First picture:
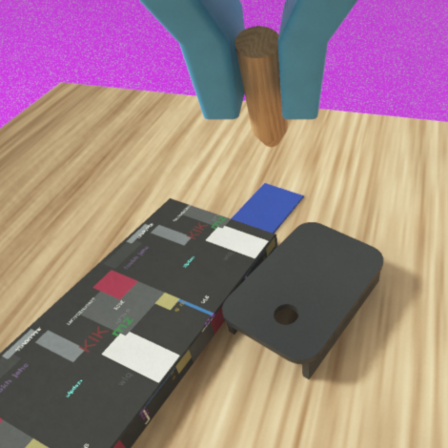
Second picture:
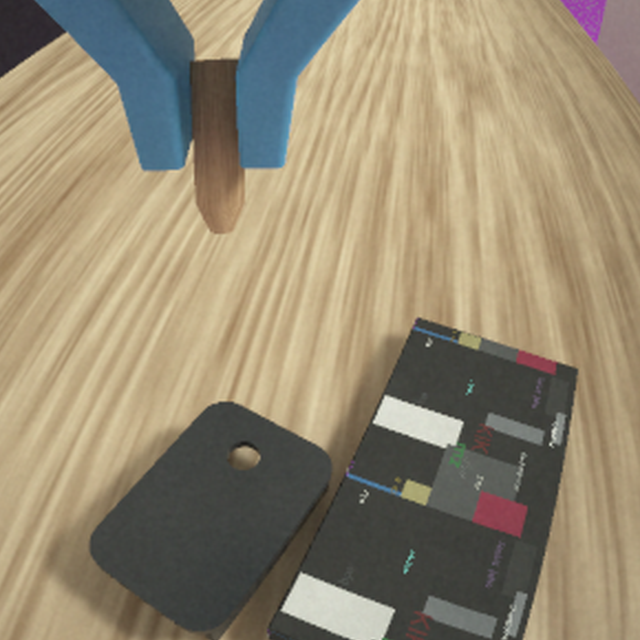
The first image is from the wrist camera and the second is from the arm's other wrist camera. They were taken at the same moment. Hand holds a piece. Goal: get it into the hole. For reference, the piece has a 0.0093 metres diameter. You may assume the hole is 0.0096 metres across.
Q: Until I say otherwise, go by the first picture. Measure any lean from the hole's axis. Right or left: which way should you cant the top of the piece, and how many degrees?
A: Right, 2 degrees

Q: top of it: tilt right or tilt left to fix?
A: right

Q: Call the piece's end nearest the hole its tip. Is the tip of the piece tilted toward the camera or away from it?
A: away
